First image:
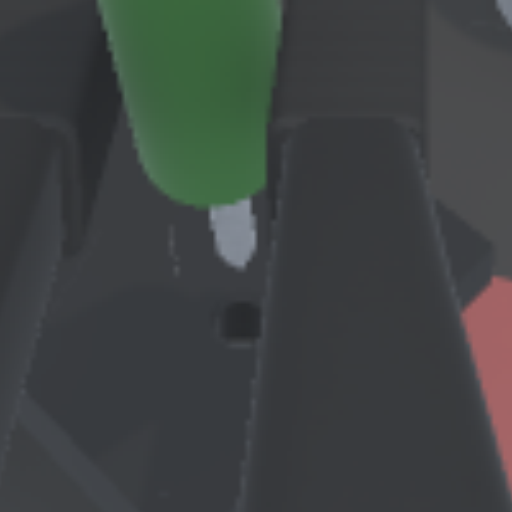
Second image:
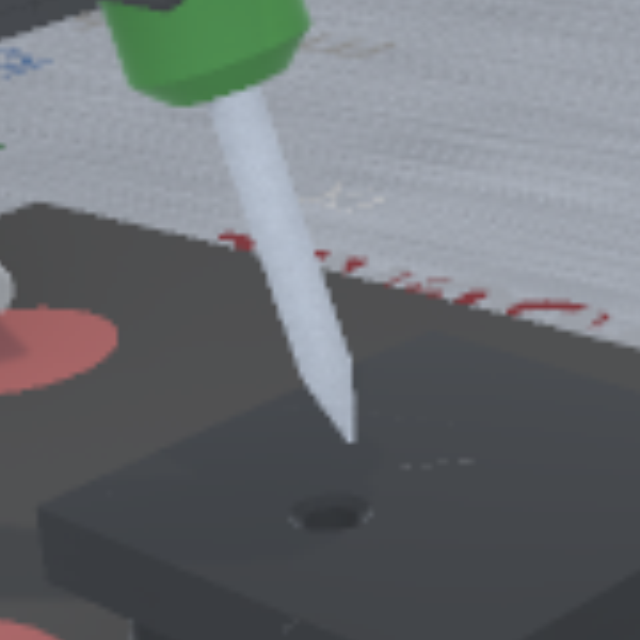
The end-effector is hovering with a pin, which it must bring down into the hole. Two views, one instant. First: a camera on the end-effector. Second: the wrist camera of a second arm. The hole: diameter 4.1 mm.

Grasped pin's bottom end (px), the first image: x=240, y=265
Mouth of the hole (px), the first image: x=242, y=318
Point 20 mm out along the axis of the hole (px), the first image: x=244, y=162
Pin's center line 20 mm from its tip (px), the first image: x=221, y=164
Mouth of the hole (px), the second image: x=330, y=512
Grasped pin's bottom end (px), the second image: x=351, y=441
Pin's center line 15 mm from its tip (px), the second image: x=276, y=221
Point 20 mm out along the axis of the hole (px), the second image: x=309, y=214
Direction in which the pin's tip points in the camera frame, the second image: [0.25, 0.85, 0.46]
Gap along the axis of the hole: 4.8 mm
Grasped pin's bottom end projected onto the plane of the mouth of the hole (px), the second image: x=356, y=509
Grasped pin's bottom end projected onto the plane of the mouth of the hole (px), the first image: x=240, y=301
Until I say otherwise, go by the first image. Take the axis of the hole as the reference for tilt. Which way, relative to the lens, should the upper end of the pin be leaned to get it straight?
Away from the lens
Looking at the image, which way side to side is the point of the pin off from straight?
Right
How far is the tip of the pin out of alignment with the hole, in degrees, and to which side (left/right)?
5 degrees, right
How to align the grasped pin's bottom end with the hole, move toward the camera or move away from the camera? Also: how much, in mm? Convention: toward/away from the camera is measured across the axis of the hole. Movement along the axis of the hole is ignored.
Toward, 1.7 mm
